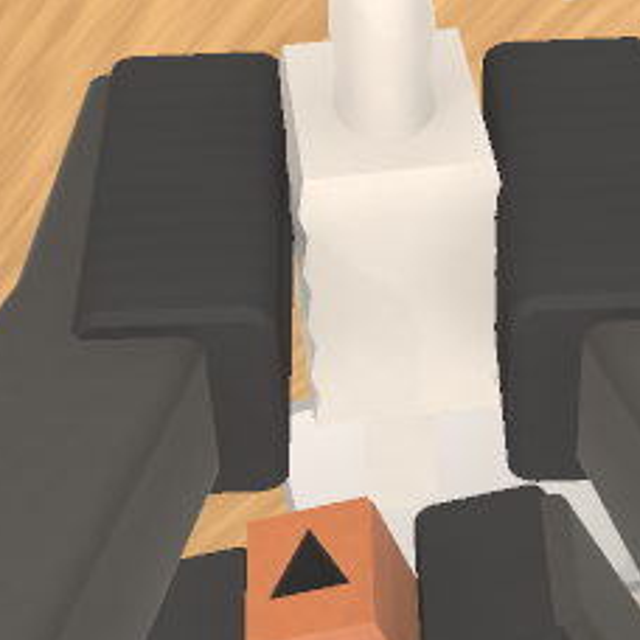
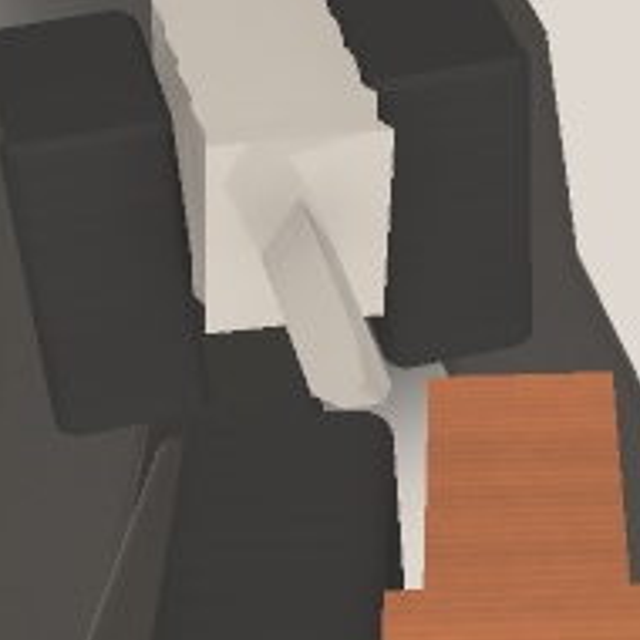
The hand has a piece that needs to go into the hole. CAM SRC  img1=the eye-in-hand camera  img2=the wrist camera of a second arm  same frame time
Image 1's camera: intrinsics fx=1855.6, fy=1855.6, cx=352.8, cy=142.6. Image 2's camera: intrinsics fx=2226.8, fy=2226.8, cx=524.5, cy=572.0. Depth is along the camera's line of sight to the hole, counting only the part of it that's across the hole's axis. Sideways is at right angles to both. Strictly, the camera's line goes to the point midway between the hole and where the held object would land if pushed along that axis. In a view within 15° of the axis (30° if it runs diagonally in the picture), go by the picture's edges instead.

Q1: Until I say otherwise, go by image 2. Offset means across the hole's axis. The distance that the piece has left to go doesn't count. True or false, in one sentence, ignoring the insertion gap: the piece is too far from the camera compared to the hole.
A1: True, it is too far from the camera.

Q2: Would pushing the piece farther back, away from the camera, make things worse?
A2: Yes

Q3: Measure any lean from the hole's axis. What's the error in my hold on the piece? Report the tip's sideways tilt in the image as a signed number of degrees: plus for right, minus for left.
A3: 16.5°

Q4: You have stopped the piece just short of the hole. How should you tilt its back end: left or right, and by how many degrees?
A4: Right, 16.5°

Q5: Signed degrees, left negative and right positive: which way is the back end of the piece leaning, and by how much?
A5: -16.5°

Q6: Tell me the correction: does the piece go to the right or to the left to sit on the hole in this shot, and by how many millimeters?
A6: To the right, 8 millimeters

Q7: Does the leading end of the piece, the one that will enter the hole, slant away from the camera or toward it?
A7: away

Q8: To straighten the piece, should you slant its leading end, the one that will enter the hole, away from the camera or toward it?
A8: toward

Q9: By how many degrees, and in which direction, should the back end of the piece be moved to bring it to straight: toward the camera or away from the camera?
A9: 4.0°, away from the camera
